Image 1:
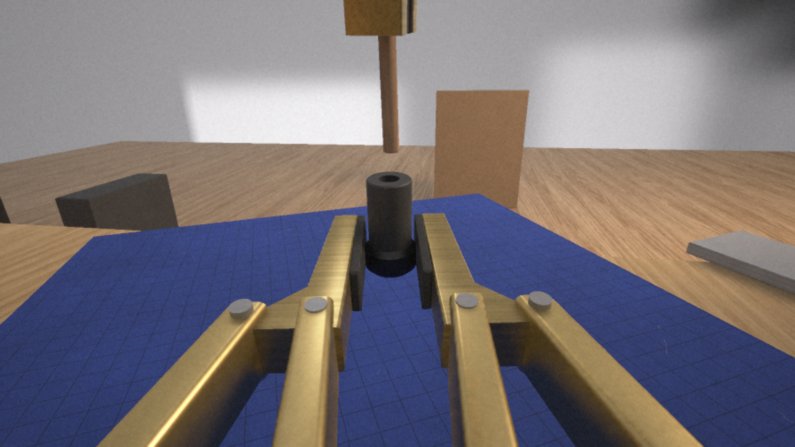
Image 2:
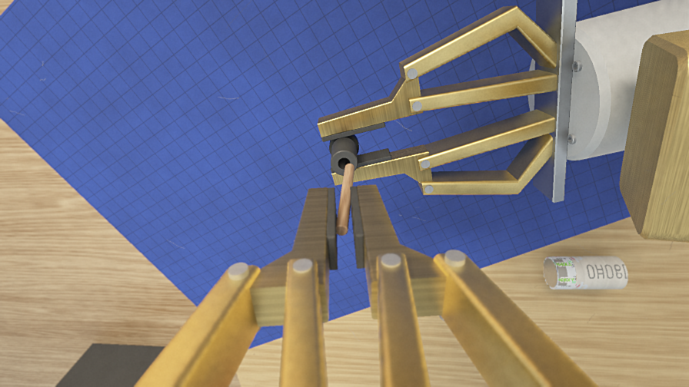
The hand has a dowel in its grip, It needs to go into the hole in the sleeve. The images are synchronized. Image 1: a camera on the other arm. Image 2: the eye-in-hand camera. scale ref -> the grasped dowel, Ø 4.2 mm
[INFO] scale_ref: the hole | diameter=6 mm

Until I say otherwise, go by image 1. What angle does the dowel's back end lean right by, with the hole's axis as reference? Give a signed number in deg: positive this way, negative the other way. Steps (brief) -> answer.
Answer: Tip at (391, 151)
20 mm back along its center line: (388, 70)
If it were straight, that would be at (389, 70)
The difference has a component of 1.6 px left
At about 4.14 px/mm, that's 1.6 / 4.14 = 0.4 mm
Its back end leans asin(0.4 / 20) = 1° that way, so its tip points right
=> -1

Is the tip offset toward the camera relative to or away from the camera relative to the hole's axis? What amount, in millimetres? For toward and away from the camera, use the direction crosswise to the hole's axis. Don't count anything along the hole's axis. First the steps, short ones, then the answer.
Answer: Image 1: tip at (391, 151), hole at (388, 178)
Image 2: tip at (349, 167), hole at (344, 163)
Let g be the gap along the axis, d the offset away from image 1's camera, and s the offset to the right in image 1
s ≈ 0.8 mm
In image 1 it looks 7.0 mm out along the axis: 0.94 g + 0.34 d = 7.0
In image 2 it looks 2.6 mm across the axis (right is positive): -0.97 d - 0.24 s = 2.6
Solving: g = 8.5 mm, d = -2.9 mm
=> 2.9 mm toward

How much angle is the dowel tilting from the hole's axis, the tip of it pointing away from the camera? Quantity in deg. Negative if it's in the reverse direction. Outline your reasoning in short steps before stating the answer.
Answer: If it were straight, the dowel would be seen about 74° from end-on
It's seen about 79° from end-on
Its back end leans 79 - 74 = 5° away from the camera, so its tip points toward the camera
=> -5

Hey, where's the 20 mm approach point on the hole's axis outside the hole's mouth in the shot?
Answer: (387, 104)

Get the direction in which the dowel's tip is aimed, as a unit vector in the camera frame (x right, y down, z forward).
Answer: [0.03, 0.93, 0.37]

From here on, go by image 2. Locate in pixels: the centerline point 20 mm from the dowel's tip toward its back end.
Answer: (347, 189)

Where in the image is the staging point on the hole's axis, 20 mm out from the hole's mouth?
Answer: (344, 181)

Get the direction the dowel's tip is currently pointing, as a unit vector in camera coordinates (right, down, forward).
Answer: [0.07, -0.49, 0.87]

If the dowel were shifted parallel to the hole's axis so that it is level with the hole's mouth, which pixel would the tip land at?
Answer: (349, 160)

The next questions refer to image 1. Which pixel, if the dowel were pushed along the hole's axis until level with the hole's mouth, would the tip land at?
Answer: (391, 182)

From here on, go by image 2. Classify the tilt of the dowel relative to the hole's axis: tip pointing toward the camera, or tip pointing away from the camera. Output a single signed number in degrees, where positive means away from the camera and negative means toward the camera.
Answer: -2

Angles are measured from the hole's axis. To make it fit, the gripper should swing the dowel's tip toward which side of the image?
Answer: Left

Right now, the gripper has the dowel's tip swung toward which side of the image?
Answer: Right
